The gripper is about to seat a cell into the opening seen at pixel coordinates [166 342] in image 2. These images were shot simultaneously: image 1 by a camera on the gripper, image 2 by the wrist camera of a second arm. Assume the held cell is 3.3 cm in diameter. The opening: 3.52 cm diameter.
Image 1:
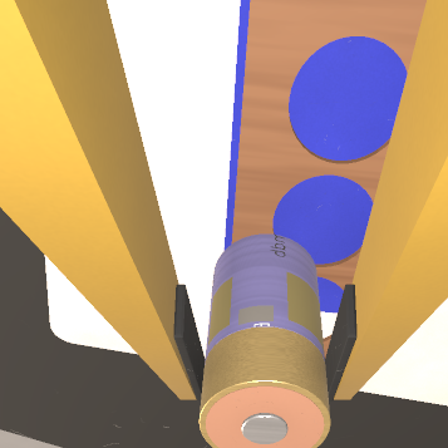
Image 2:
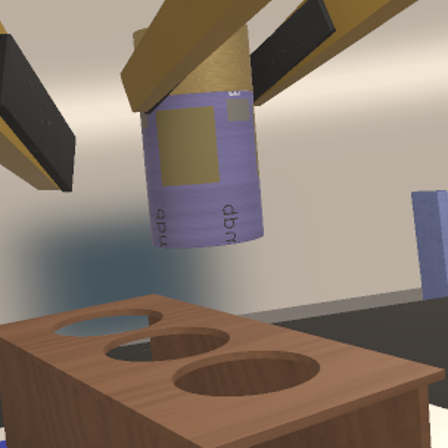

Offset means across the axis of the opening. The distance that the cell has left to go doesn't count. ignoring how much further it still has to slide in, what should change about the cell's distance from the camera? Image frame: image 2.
make it closer
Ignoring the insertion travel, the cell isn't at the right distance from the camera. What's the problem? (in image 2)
It's too far from the camera.
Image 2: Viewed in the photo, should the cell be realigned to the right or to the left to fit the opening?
Left
